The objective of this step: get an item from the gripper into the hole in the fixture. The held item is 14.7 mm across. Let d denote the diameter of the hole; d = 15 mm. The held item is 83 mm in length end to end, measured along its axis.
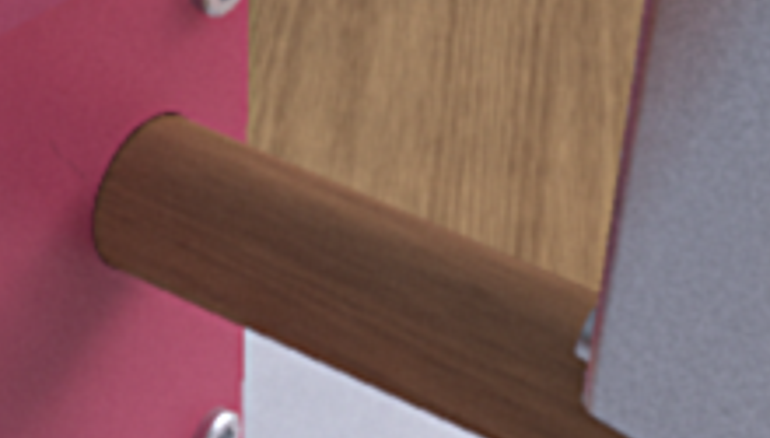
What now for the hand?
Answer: It's lined up and straight, so push it straight in.

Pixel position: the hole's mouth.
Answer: (147, 191)

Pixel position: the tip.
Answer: (149, 192)

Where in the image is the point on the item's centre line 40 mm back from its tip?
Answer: (528, 360)

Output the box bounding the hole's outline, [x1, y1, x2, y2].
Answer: [92, 112, 200, 269]

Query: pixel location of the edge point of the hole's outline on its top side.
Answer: (182, 115)

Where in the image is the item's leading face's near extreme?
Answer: (106, 173)

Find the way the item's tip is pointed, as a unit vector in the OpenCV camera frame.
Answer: [-0.84, -0.33, 0.44]

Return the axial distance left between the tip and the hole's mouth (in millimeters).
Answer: 0.2 mm

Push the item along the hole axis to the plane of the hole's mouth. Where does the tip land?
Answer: (147, 191)
